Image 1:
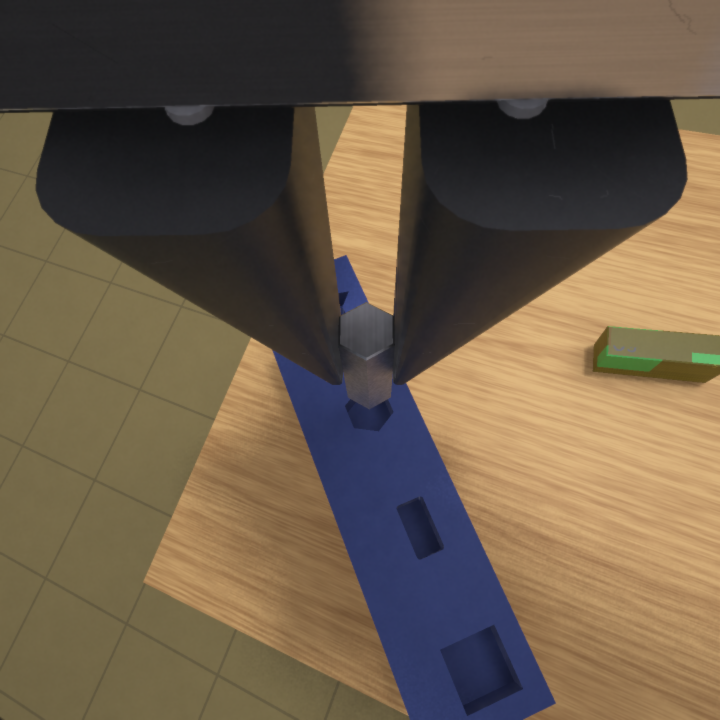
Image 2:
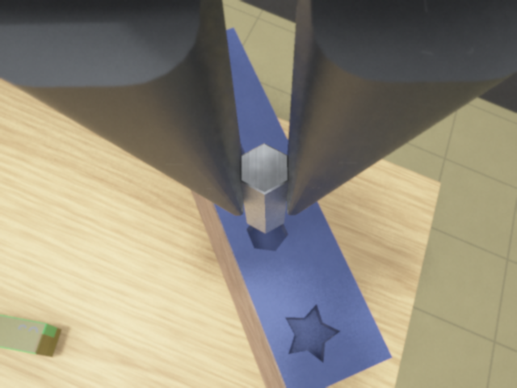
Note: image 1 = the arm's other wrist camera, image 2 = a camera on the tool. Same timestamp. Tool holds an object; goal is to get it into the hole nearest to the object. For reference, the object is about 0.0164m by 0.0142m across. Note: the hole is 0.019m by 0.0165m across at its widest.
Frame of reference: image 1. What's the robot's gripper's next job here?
Turn the object 22 degrees counterclockwise, as seen from its back end. Then guide it straight in.
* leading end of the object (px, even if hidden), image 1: (369, 386)
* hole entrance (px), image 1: (369, 408)
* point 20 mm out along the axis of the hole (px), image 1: (368, 393)
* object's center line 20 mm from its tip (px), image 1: (368, 364)
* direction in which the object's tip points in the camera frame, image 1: [0.03, 0.36, 0.93]
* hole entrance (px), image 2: (267, 231)
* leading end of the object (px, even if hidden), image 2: (265, 213)
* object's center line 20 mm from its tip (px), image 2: (265, 196)
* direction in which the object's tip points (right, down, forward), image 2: [0.02, 0.34, 0.94]
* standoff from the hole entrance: 27.8 mm
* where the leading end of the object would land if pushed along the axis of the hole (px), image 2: (266, 231)
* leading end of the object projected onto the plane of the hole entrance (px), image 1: (370, 409)
